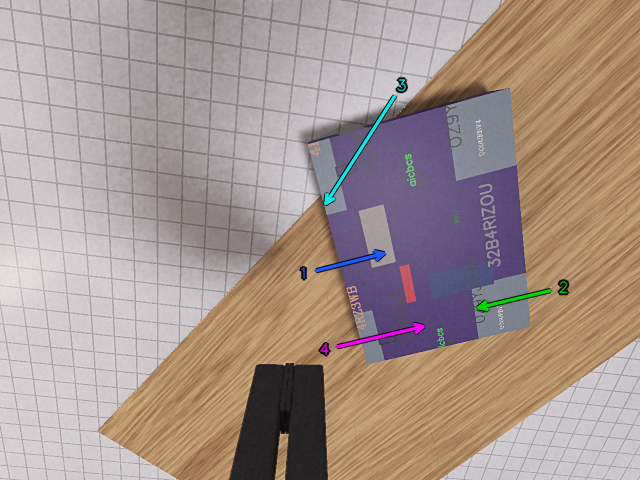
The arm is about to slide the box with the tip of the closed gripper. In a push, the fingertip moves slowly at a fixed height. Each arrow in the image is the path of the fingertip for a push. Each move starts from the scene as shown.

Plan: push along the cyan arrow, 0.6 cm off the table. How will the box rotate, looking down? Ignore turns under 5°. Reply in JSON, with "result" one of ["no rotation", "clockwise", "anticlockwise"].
{"result": "anticlockwise"}

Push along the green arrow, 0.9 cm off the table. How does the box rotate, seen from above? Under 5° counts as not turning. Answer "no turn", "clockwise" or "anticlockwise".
clockwise

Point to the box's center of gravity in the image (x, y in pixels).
[423, 237]
